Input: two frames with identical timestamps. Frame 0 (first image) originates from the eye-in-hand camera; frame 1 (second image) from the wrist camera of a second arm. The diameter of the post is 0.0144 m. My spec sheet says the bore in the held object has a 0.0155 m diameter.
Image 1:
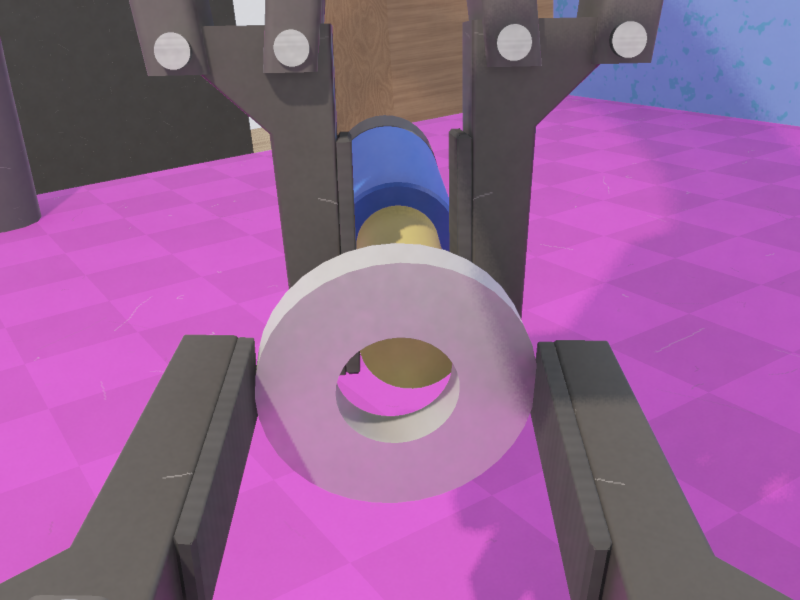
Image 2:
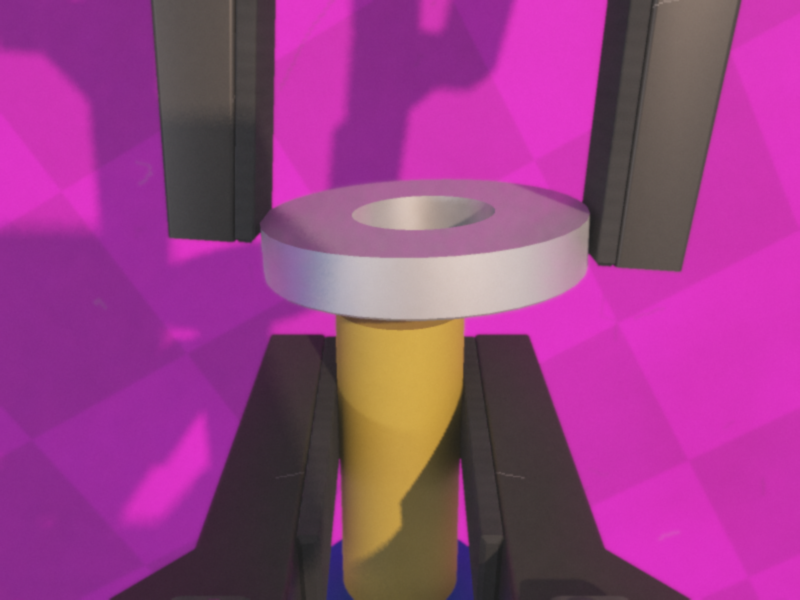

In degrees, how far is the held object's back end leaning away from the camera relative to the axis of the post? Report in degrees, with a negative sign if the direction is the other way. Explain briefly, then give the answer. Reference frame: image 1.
Leading end at (393, 366)
10 mm back along its center line: (401, 409)
If it were straight, that would be at (397, 407)
The difference has a component of 3.3 px farther from the camera
At about 7.14 px/mm, that's 3.3 / 7.14 = 0.5 mm
Its back end leans asin(0.5 / 10) = 3° that way, so its leading end points closer to the camera
Answer: 3
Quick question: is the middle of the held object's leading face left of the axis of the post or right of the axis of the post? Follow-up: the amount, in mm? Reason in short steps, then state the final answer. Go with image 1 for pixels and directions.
Leading end at (393, 366), post at (412, 342)
Gap along the axis ≈ 4.1 mm
Pushed straight on, it lands at (392, 352)
Its miss has a component of 21.4 px left
Scale that way ≈ 7.42 px/mm
Offset = 21.4 / 7.42 = 2.9 mm
Answer: 2.9 mm left
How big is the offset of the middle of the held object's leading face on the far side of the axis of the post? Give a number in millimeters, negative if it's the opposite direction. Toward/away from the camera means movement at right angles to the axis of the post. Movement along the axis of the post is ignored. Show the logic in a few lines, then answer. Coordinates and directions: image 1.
Image 1: leading end at (393, 366), post at (412, 342)
Image 2: leading end at (425, 265), post at (400, 303)
Let g be the gap along the axis, d the offset away from image 1's camera, and s the offset to the right in image 1
s ≈ -2.9 mm
In image 1 it looks 2.8 mm out along the axis: 0.46 g + 0.89 d + 0.02 s = 2.8
In image 2 it looks 4.3 mm out along the axis: 0.93 g + 0.37 d - 0.04 s = 4.3
Solving: g = 4.1 mm, d = 1.1 mm
Answer: 1.1
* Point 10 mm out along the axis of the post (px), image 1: (418, 379)
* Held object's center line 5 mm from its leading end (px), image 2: (423, 221)
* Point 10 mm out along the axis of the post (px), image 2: (400, 216)
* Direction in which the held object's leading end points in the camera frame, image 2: [0.04, 0.94, 0.33]
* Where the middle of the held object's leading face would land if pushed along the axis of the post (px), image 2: (424, 299)
